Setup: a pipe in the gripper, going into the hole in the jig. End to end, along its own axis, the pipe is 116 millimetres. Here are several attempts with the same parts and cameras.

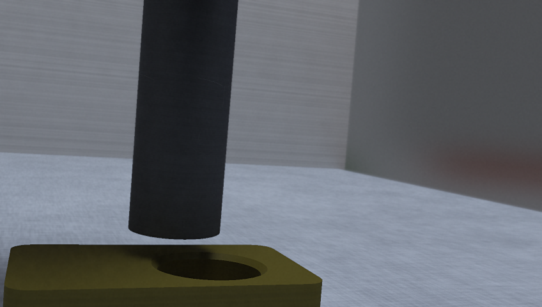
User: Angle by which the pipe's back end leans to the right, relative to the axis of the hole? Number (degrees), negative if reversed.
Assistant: 0
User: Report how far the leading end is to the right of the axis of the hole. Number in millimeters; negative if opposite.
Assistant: -12.5
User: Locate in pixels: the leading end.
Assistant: (174, 229)
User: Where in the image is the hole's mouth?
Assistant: (209, 264)
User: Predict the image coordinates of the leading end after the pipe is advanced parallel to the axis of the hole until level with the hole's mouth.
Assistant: (172, 252)
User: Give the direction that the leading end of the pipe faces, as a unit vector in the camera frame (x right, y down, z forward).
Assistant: [-0.08, 0.99, 0.07]

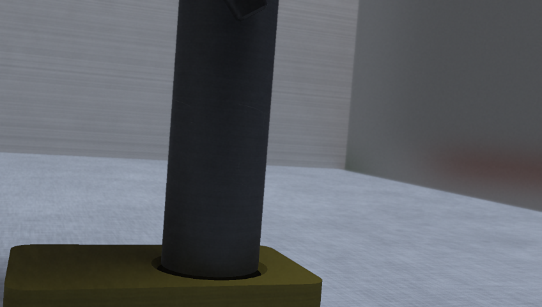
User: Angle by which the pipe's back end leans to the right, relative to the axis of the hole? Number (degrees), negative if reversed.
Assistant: 0
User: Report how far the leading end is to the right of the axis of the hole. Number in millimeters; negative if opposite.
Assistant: 0.0
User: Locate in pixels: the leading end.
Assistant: (209, 264)
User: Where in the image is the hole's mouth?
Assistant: (209, 264)
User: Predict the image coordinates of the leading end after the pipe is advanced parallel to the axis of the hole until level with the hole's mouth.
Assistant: (209, 264)
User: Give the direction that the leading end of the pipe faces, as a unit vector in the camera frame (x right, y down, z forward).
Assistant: [-0.08, 1.00, 0.05]

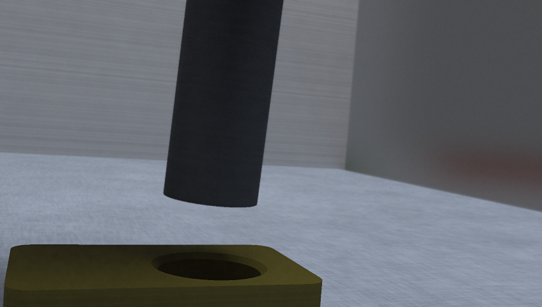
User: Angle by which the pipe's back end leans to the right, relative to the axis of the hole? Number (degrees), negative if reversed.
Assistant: 3
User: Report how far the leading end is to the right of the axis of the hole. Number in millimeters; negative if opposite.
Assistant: -1.4
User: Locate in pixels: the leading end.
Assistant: (210, 198)
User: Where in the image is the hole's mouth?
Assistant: (209, 264)
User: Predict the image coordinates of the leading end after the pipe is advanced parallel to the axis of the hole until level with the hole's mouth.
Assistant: (206, 259)
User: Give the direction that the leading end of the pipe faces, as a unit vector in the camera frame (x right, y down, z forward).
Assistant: [-0.13, 0.99, 0.06]

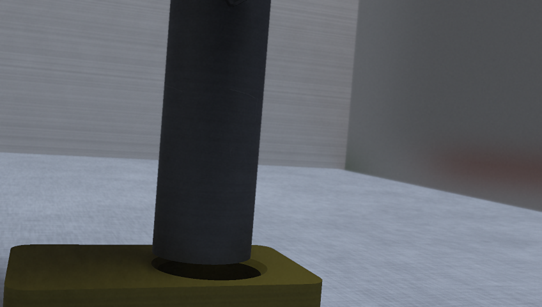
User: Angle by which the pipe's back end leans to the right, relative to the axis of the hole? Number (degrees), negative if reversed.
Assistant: 0
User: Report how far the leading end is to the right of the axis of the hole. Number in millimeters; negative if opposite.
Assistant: -2.9
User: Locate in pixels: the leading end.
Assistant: (201, 253)
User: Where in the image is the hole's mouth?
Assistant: (209, 264)
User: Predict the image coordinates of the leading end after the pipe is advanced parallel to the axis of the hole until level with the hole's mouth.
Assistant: (200, 265)
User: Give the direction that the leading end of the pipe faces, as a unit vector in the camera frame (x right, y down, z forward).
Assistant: [-0.08, 1.00, 0.04]

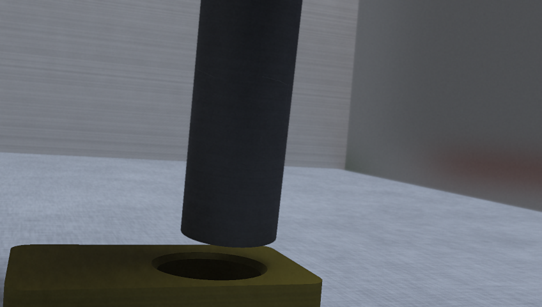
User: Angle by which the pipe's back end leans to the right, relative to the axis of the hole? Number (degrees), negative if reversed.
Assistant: 1
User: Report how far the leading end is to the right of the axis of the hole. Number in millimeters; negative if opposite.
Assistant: 5.3
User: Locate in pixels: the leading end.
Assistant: (228, 232)
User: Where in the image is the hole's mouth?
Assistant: (209, 264)
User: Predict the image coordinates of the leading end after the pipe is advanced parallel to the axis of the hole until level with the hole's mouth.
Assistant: (226, 264)
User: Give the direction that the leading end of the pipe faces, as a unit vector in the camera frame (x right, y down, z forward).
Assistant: [-0.11, 0.98, 0.14]
